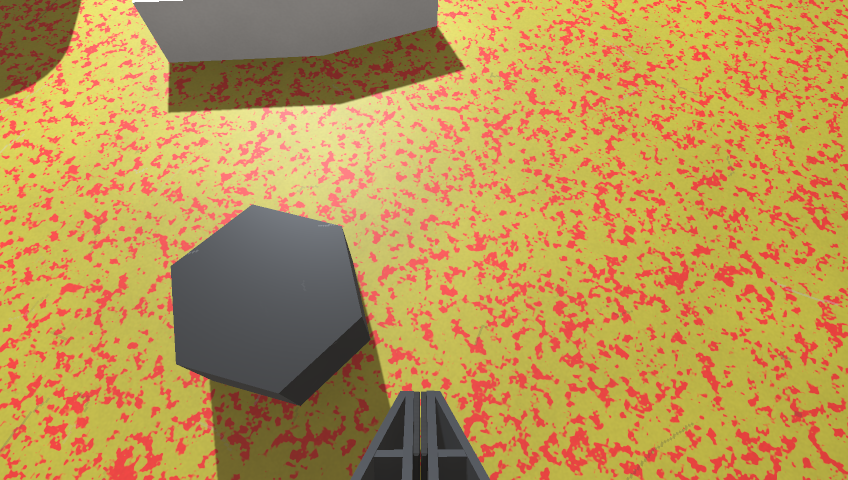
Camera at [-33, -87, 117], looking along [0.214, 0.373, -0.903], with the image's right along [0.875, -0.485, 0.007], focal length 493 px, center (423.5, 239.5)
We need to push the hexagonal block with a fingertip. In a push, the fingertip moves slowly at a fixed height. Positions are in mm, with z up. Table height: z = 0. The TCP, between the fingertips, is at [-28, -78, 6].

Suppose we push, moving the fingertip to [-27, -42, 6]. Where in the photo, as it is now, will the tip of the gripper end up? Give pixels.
[350, 280]

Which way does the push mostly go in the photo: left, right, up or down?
up

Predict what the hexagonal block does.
It slides, and turns counterclockwise by about 35° (seen from above).
